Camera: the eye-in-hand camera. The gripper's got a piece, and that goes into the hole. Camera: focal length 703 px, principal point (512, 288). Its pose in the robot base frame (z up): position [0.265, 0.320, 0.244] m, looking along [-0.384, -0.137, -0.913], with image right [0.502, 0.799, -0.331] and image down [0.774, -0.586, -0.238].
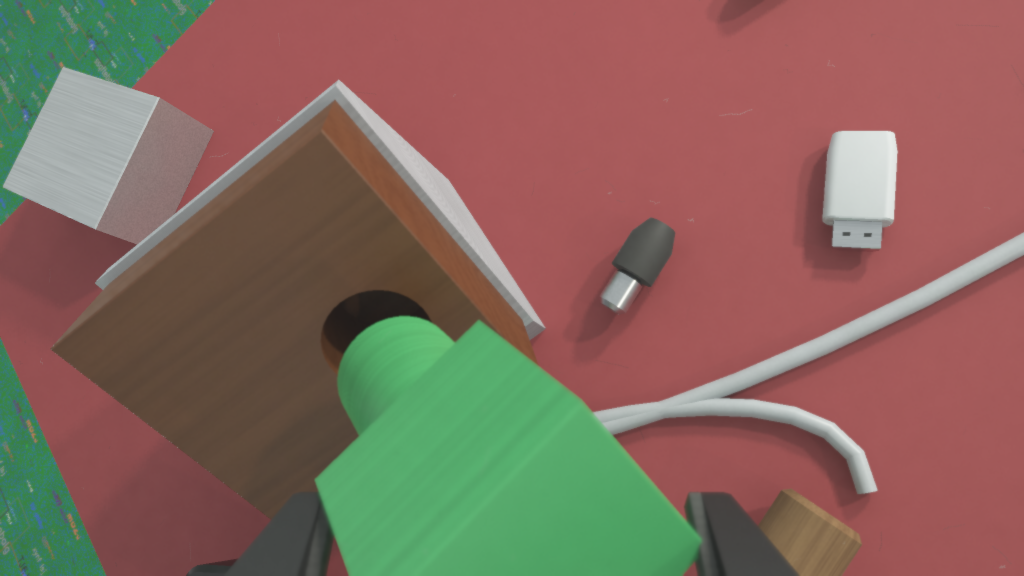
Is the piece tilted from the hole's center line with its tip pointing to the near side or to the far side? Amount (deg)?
Far side, 9°

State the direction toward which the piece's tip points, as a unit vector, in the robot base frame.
[-0.74, -0.31, -0.59]

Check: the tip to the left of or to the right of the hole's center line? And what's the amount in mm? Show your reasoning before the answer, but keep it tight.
Tip at (396, 372), hole at (378, 341)
Gap along the axis ≈ 17.5 mm
Pushed straight in, it lands at (396, 339)
Its miss has a component of 17.9 px right
Scale that way ≈ 3.69 px/mm
Offset = 17.9 / 3.69 = 4.9 mm
So: Right, 4.9 mm

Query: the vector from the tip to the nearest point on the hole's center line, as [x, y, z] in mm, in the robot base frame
[-1.8, -4.1, 2.0]

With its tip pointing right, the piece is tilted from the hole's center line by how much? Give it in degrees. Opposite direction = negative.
-16

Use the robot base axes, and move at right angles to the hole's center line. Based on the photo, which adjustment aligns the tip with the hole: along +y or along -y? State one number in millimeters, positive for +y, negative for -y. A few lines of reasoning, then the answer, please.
Move right ≈ -4.9 mm, along [0.45, 0.75, -0.49]
Move to the far side ≈ 0.7 mm, along [0.51, -0.66, -0.55]
y: -4.9 × 0.75 + 0.7 × -0.66 = -4.1 mm
So: -4.1

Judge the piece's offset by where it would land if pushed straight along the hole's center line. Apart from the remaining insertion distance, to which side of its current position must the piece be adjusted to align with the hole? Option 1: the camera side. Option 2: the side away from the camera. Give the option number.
2

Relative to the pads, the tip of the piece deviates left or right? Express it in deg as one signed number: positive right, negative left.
-25
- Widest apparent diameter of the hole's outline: 115 px
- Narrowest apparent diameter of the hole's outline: 99 px
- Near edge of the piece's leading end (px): (395, 322)
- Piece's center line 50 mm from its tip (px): (469, 466)
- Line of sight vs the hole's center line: 29°
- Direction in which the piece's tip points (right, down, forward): [-0.42, -0.26, 0.87]
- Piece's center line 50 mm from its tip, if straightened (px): (397, 509)
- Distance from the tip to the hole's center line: 4.9 mm
